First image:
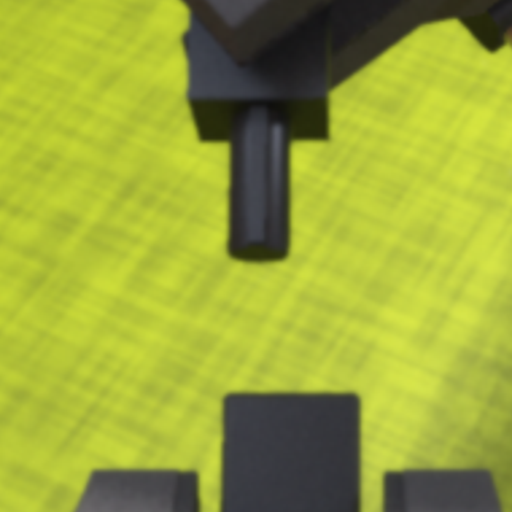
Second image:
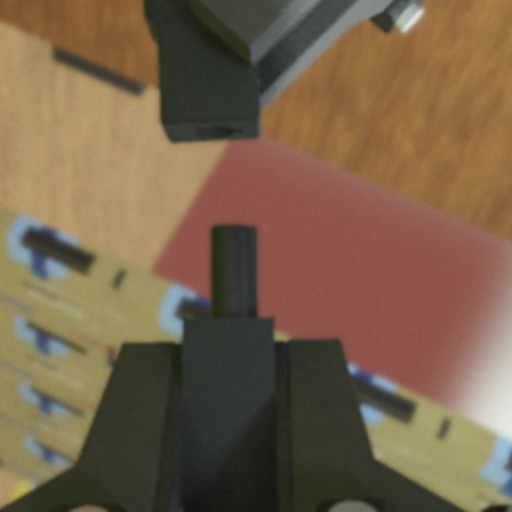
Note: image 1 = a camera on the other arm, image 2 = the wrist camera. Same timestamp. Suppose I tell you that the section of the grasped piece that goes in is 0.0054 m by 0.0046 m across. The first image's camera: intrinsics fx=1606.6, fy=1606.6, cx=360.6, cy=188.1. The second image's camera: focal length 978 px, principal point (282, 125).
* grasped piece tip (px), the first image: (258, 255)
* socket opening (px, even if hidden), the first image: (294, 401)
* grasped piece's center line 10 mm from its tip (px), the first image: (260, 125)
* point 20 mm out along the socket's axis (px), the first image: (297, 135)
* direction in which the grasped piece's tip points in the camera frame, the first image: [0.00, 0.95, -0.30]
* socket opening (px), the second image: (212, 132)
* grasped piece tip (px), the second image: (230, 226)
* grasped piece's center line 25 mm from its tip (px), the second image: (231, 459)
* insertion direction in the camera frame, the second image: [-0.06, -0.97, 0.25]
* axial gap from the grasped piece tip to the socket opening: 10 mm
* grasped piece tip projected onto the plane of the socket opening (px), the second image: (226, 137)
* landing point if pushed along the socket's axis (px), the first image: (255, 399)
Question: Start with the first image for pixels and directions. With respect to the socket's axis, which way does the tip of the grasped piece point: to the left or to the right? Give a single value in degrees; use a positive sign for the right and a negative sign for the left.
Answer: -0.1
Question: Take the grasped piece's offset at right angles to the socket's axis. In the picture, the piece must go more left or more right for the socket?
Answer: More right
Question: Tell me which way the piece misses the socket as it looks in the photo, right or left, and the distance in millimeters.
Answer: Left, 3 millimeters
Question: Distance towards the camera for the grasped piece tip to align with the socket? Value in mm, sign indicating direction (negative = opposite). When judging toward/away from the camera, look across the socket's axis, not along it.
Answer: -1
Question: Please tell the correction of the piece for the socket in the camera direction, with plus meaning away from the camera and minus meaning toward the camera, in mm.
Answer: +1 mm
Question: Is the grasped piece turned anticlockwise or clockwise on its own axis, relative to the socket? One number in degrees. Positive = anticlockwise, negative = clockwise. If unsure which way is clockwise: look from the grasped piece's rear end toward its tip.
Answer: 0.0
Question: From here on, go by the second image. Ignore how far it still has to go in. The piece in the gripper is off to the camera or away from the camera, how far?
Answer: Away from the camera, 3 mm.
